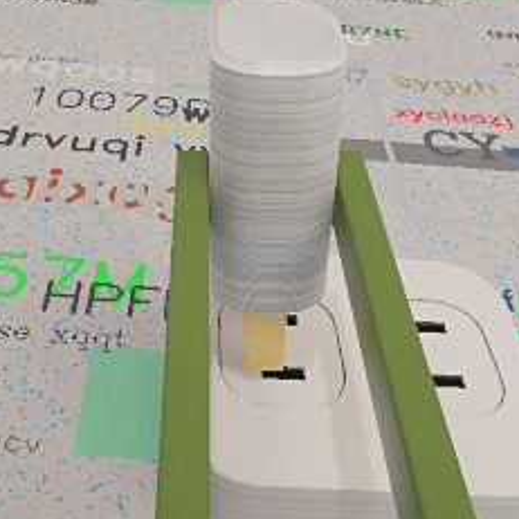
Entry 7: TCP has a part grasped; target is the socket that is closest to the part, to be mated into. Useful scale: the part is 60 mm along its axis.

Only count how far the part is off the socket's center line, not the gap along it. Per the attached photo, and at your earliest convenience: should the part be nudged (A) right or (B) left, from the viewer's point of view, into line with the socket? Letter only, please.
A

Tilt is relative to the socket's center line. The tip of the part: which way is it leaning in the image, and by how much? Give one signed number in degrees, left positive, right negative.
-5°

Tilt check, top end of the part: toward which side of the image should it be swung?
Right

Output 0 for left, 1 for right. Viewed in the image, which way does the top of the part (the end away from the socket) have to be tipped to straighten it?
1

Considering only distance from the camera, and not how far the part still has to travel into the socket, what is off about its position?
It is too close to the camera

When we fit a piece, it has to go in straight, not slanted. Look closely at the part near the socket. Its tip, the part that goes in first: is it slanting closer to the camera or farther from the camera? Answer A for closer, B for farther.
A
